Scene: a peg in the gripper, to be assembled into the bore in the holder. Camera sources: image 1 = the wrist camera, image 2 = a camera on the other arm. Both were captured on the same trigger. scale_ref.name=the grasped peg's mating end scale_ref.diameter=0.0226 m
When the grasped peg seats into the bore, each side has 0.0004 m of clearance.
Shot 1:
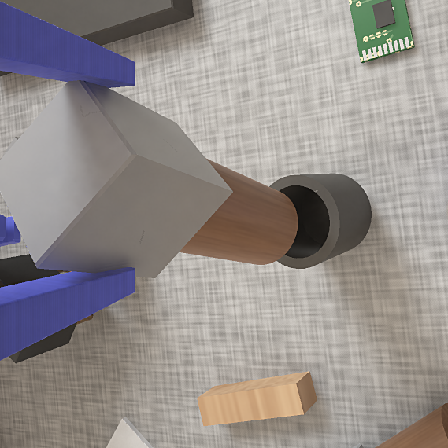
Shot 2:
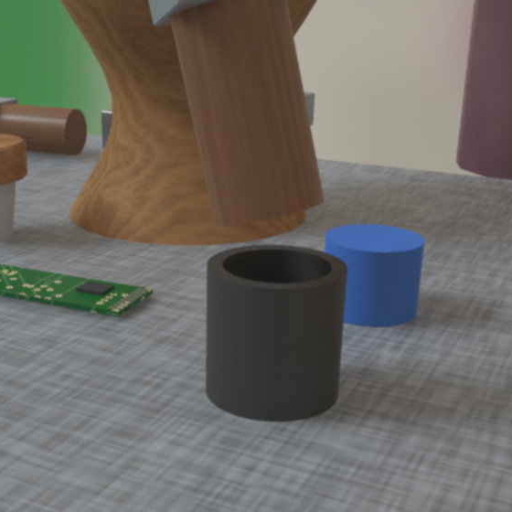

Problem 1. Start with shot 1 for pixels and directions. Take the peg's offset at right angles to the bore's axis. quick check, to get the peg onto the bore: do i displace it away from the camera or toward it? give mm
toward the camera, 4 mm
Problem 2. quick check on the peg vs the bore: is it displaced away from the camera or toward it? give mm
away from the camera, 4 mm
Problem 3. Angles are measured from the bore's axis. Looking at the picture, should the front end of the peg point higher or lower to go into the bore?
higher
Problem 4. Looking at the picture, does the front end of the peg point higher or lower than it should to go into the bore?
lower
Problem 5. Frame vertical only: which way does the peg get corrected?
Toward the bottom
